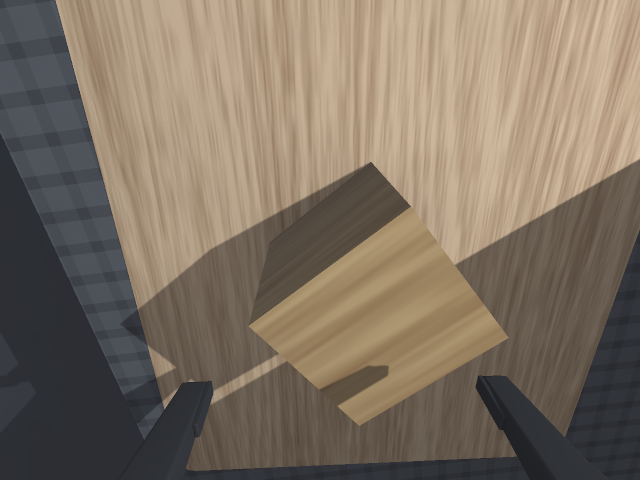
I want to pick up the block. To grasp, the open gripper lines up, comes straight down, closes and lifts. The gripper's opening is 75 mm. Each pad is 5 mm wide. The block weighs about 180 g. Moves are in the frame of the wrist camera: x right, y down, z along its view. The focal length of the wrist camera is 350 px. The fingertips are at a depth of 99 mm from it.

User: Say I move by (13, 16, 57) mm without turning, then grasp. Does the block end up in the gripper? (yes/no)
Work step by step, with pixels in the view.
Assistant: Open fingertips: (281, 369) and (448, 366)
Their height above the table: 50 mm
Way in: clear.
The fingers overlap it by 22 mm from their tips.
They meet a corner or a slope.
That's too steep for friction to hold.
Answer: no

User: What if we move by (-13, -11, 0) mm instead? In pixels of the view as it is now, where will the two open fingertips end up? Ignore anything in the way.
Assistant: (168, 348) and (432, 343)
